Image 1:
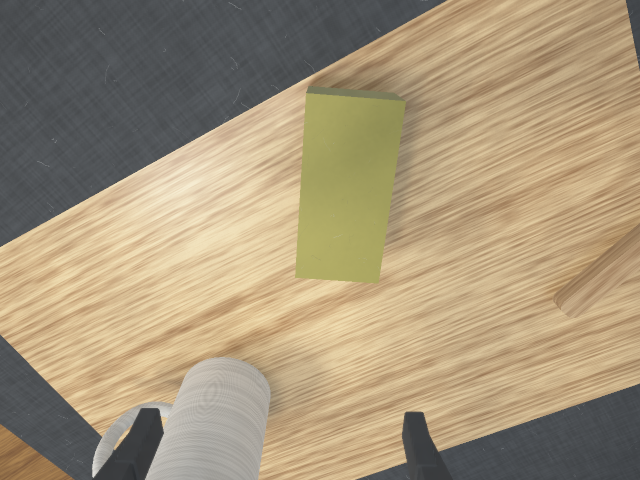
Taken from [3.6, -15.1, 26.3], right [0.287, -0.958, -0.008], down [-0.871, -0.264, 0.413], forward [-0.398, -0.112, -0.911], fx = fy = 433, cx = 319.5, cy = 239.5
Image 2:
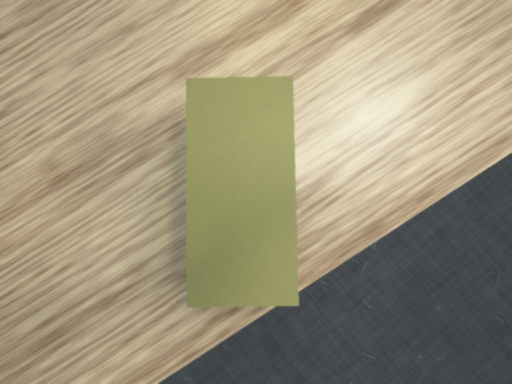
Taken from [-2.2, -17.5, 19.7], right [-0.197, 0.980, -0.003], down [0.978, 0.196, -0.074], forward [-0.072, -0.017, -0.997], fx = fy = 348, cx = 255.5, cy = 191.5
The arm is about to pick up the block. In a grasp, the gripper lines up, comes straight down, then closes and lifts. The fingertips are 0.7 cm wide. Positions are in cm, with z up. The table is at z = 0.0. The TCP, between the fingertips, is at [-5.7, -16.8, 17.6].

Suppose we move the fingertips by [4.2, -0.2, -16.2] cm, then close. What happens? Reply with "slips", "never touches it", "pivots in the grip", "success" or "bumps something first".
bumps something first

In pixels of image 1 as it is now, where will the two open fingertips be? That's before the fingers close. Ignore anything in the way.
[271, 146] and [385, 147]

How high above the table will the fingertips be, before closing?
1.4 cm

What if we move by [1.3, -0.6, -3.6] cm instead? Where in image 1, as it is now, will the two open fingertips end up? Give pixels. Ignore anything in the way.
[221, 313] and [415, 315]

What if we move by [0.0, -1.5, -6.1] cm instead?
[249, 309] and [411, 311]

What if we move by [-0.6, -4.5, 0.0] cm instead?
[314, 467] and [541, 471]
